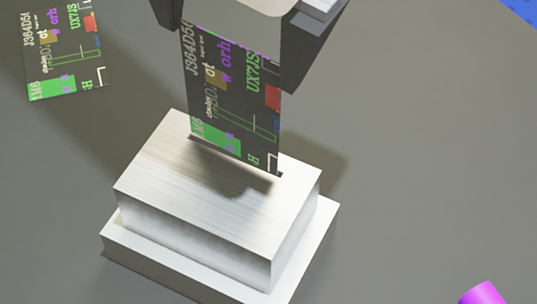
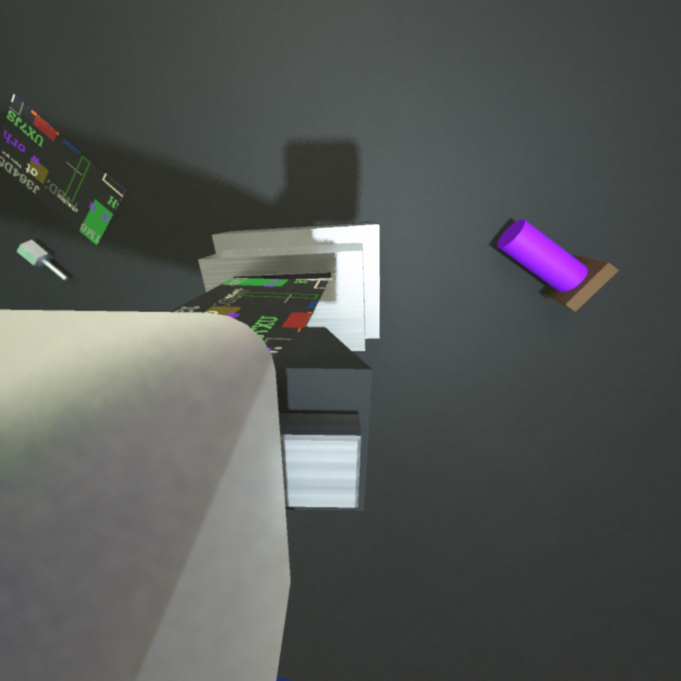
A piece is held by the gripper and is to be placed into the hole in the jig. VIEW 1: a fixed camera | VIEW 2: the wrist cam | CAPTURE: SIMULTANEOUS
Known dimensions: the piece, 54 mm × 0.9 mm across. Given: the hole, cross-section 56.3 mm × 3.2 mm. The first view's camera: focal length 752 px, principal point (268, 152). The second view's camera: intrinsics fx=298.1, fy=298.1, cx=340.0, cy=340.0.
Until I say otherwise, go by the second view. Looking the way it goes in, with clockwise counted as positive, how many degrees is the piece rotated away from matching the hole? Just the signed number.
+4
